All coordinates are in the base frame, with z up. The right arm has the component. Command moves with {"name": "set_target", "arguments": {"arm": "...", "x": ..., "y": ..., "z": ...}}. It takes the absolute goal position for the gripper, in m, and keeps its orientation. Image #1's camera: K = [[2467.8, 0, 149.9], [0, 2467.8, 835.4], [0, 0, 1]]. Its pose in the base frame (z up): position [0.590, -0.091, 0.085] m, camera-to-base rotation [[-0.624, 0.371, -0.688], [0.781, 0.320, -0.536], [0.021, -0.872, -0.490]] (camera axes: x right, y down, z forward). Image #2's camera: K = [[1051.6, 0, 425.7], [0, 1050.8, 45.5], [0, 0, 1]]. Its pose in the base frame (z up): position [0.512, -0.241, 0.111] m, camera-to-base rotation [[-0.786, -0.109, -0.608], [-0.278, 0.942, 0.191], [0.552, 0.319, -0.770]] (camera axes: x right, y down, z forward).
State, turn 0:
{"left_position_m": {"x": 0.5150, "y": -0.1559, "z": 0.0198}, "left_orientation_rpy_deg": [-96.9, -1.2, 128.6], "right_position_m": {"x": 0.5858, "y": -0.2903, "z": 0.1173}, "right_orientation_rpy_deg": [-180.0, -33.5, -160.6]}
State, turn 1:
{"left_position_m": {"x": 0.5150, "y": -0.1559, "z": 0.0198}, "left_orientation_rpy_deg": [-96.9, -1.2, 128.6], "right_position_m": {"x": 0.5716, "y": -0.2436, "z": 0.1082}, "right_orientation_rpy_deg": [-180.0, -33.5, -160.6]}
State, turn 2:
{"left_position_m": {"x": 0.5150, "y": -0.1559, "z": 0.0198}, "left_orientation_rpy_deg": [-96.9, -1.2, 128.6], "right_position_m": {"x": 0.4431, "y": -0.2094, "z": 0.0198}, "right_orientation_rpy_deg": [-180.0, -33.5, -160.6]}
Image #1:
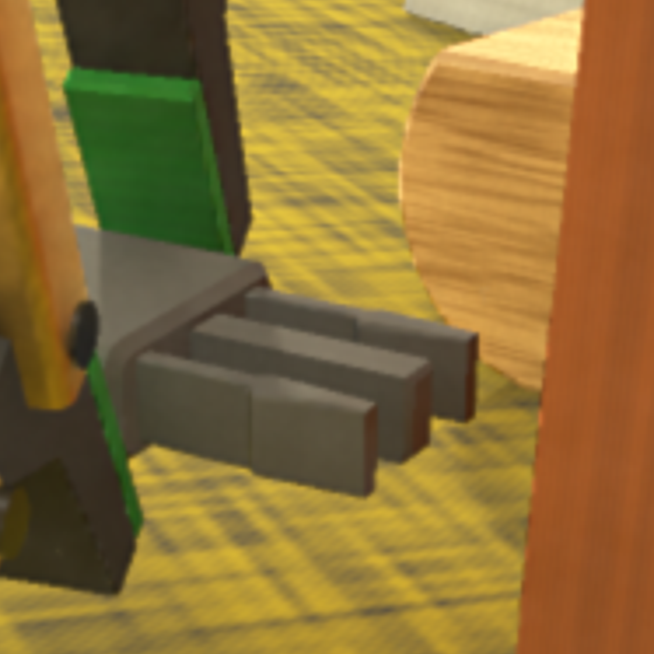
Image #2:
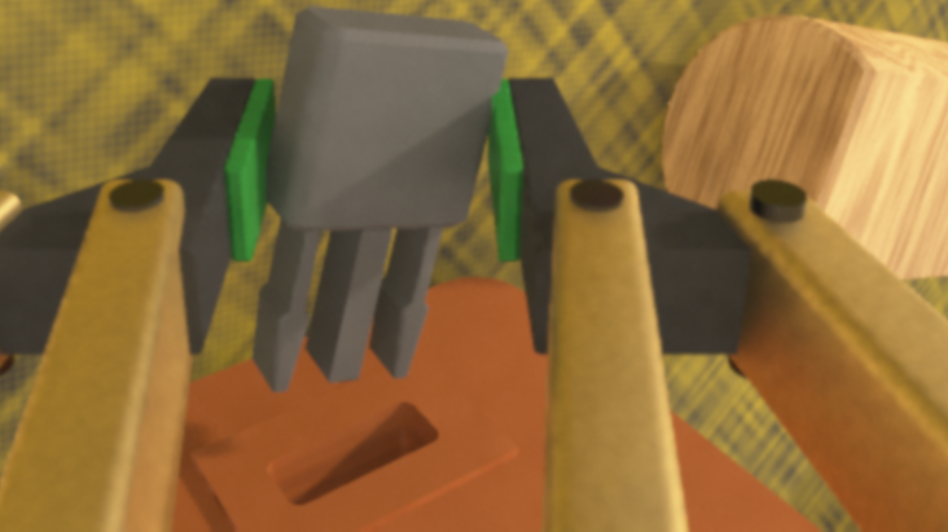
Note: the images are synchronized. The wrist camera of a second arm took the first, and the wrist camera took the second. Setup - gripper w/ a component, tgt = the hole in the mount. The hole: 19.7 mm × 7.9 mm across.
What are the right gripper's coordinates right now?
{"x": 0.4431, "y": -0.2094, "z": 0.0198}
